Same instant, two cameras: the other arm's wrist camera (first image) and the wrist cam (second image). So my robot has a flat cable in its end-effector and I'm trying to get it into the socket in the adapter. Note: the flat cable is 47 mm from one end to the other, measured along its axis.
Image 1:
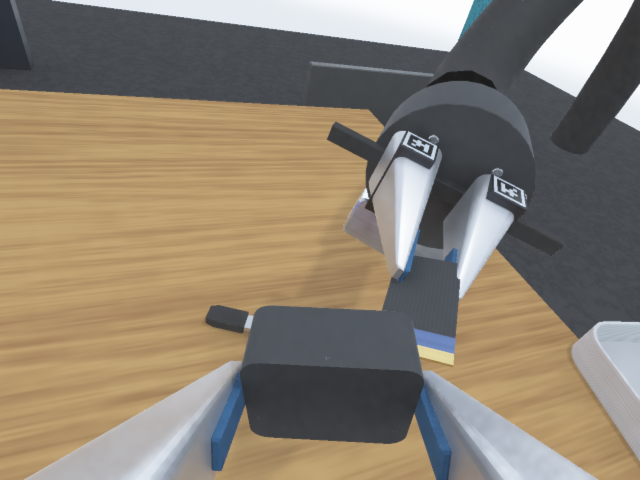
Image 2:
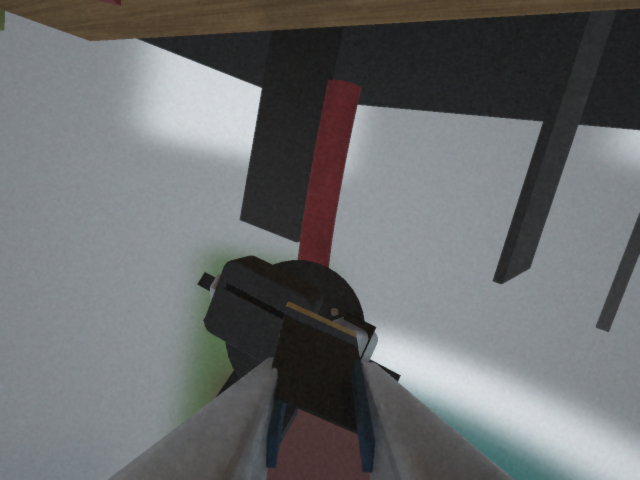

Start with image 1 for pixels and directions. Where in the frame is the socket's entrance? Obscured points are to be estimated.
[321, 359]

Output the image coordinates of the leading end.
[410, 355]

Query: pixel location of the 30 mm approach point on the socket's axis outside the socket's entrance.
[325, 280]

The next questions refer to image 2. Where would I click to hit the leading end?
[321, 318]

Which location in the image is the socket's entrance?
[254, 301]

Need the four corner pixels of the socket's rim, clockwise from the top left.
[226, 283], [285, 313], [283, 319], [224, 288]

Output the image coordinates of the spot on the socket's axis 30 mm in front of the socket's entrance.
[208, 325]

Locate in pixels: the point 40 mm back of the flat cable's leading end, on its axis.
[320, 395]

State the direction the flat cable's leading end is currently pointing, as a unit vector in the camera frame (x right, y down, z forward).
[0.01, -0.22, 0.98]

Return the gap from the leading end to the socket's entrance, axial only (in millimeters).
9.7 mm

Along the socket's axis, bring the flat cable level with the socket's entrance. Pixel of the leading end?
[329, 310]

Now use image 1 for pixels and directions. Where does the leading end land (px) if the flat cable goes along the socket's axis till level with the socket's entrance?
[416, 385]

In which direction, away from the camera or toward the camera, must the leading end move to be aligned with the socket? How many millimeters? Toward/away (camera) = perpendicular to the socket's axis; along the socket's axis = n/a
Toward, 13.5 mm

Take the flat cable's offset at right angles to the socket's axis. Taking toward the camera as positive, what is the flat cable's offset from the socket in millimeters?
-13.5 mm

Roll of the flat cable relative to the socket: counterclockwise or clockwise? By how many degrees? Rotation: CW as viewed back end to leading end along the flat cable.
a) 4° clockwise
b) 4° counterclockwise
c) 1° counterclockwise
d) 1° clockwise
a

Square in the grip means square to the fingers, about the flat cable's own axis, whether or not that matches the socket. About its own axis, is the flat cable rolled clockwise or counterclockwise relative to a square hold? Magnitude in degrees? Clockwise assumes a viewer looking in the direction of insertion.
Clockwise, 23°

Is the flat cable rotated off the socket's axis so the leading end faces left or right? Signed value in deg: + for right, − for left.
-17

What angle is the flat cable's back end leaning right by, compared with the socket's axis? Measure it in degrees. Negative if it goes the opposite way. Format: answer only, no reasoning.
17
